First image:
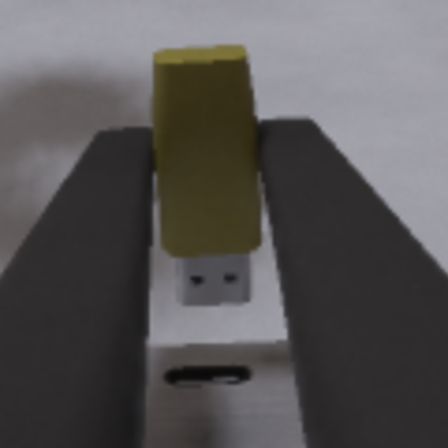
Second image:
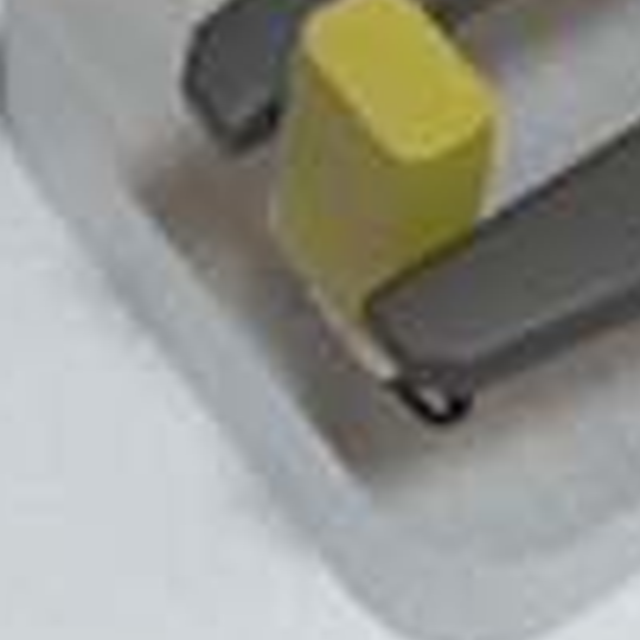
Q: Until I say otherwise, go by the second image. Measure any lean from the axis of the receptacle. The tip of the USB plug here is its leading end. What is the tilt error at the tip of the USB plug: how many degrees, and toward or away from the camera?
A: 2.1° away from the camera

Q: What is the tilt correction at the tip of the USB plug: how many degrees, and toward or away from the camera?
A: 2.1° toward the camera

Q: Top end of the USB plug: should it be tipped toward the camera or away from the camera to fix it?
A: away

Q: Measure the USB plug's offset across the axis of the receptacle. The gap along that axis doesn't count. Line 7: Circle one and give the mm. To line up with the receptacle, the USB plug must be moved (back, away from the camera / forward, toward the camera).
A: Back, away from the camera, 2 mm

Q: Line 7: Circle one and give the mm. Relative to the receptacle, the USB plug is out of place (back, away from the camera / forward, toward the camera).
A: Forward, toward the camera, 2 mm

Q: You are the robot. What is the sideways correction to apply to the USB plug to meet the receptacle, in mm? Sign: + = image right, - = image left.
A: +3 mm

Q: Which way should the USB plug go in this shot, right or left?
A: It should go right.
